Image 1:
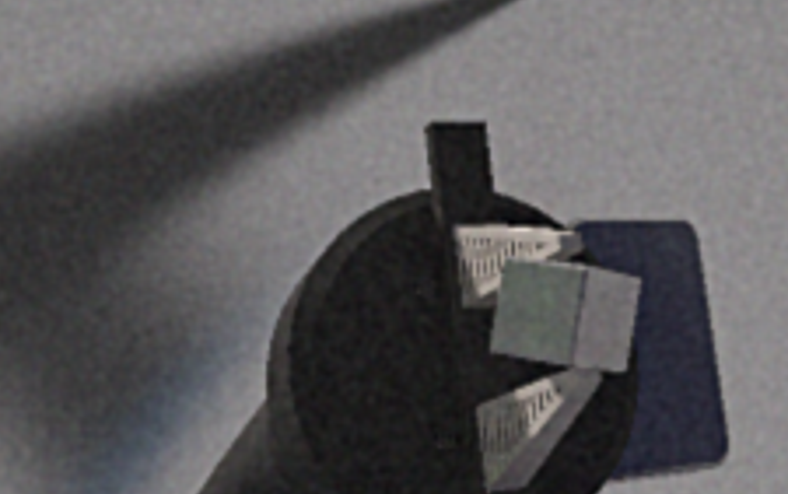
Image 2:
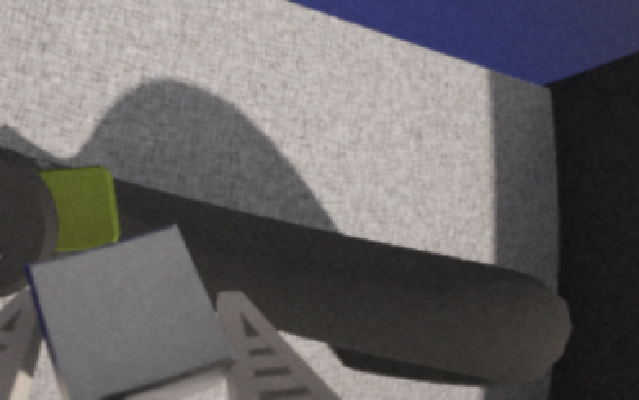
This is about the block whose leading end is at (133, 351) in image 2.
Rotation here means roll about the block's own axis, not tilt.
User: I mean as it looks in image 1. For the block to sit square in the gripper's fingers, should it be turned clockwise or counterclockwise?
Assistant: Counterclockwise
